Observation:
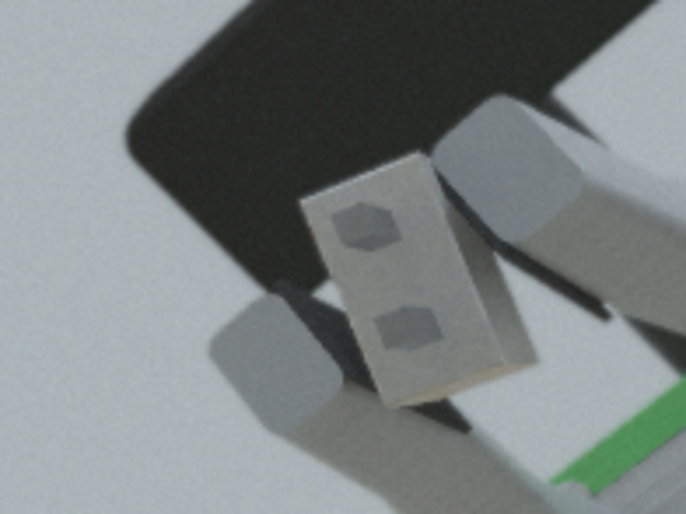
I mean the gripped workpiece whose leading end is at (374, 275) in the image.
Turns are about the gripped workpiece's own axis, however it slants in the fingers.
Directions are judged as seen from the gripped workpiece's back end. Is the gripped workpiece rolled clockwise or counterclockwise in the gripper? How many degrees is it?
Counterclockwise, 20°
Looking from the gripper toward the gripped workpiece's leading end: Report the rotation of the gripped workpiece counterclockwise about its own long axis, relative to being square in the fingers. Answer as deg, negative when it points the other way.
+20
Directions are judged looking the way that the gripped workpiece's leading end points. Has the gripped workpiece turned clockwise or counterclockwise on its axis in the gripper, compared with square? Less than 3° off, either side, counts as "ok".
Counterclockwise
